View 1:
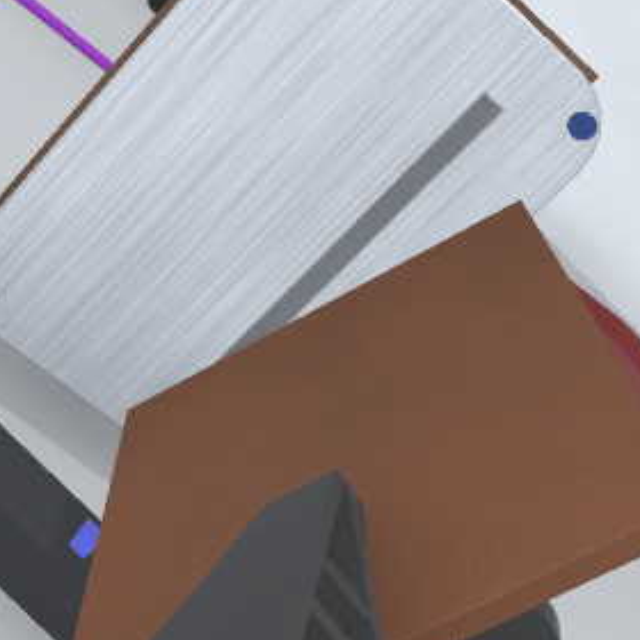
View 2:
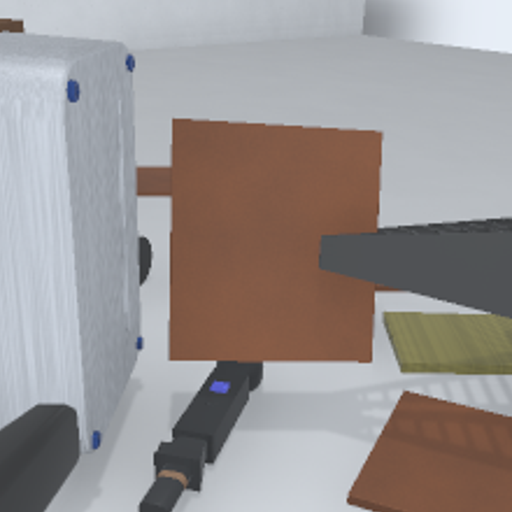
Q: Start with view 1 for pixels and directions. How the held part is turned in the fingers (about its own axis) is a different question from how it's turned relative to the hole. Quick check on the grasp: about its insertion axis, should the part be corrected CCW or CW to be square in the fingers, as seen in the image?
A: CCW
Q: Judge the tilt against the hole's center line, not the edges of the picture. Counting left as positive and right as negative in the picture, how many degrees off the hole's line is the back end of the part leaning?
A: -4°
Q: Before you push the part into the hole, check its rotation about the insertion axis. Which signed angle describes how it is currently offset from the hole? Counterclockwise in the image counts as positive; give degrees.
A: -17°
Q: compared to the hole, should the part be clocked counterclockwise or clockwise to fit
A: counterclockwise
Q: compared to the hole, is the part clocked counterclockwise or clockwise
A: clockwise
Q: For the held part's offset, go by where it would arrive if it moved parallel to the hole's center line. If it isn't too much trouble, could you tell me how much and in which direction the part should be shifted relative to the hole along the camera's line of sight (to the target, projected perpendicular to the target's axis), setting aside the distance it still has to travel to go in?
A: 4.0 mm toward the camera
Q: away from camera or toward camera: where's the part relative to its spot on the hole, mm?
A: away from camera, 4.0 mm
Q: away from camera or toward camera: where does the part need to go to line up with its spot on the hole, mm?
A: toward camera, 4.0 mm
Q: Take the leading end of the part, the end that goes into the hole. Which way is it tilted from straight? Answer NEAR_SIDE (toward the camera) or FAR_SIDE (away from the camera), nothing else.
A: NEAR_SIDE
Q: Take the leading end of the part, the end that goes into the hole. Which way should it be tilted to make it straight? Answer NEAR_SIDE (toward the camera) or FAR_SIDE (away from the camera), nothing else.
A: FAR_SIDE
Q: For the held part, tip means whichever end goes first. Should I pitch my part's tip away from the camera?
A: Yes.
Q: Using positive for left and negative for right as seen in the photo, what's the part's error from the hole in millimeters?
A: +2.9 mm
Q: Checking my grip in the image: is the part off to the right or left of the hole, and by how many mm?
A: Left, 2.9 mm
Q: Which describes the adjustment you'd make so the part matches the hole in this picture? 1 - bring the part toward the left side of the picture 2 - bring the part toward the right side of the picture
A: 2
